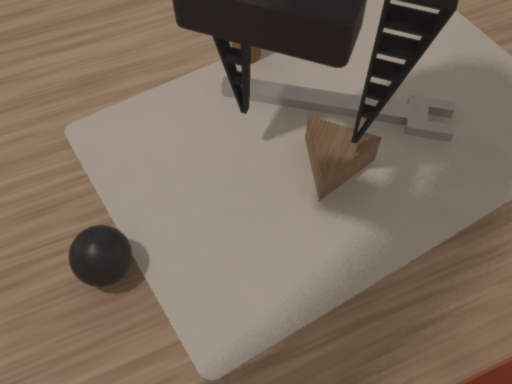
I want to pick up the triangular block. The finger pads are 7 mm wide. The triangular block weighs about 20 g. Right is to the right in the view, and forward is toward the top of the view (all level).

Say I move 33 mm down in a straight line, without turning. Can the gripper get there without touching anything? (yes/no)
no
